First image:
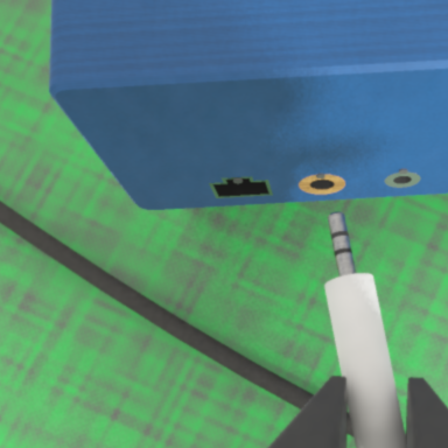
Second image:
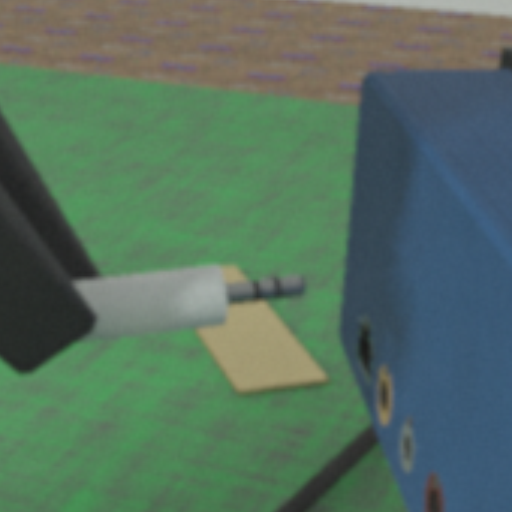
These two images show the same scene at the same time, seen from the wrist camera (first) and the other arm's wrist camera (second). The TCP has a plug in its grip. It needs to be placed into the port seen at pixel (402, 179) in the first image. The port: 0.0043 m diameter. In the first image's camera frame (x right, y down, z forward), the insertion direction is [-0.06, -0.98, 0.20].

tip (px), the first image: (335, 214)
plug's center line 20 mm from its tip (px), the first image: (354, 310)
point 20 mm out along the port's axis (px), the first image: (408, 261)
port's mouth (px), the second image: (407, 447)
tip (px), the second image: (303, 285)
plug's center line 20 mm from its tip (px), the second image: (184, 299)
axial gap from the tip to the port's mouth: 17 mm
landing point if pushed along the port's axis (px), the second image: (403, 283)
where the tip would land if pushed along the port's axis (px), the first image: (331, 136)
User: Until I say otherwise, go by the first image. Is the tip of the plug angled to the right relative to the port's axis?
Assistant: no
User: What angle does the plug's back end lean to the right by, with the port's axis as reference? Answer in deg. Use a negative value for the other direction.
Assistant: 8
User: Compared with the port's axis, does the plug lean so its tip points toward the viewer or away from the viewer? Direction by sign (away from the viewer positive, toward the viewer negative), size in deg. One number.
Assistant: -3
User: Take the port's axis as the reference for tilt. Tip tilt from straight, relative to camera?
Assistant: 3° toward the camera.
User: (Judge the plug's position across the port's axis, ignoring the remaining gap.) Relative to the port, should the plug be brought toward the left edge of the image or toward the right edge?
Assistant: It should be brought toward the right edge.
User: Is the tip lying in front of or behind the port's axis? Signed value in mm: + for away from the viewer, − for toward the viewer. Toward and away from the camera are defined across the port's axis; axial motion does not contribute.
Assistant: -23
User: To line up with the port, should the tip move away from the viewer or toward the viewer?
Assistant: away
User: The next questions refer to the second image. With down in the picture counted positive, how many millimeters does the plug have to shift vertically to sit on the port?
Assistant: 27 mm
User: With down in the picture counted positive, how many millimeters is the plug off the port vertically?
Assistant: -27 mm
